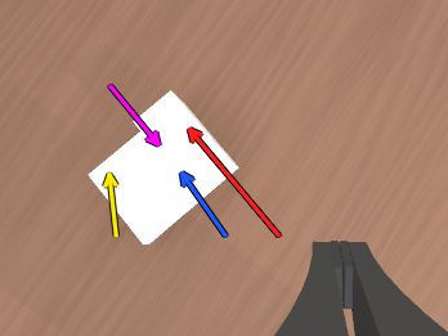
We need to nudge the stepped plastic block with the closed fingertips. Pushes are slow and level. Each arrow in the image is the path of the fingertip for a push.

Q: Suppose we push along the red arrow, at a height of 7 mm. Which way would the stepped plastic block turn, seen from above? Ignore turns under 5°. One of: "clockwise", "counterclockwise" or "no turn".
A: counterclockwise
